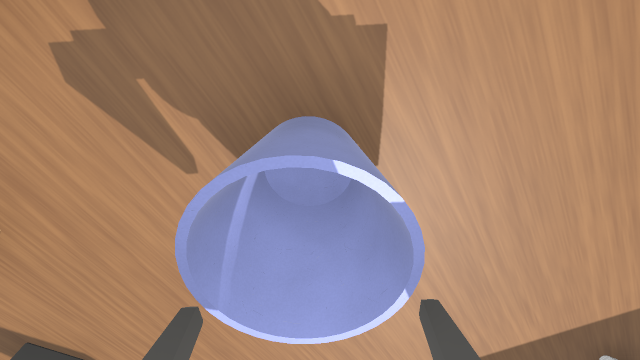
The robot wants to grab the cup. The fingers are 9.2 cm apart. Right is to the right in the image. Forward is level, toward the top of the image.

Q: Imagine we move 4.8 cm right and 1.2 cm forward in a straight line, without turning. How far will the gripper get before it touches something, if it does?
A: About 1.8 cm
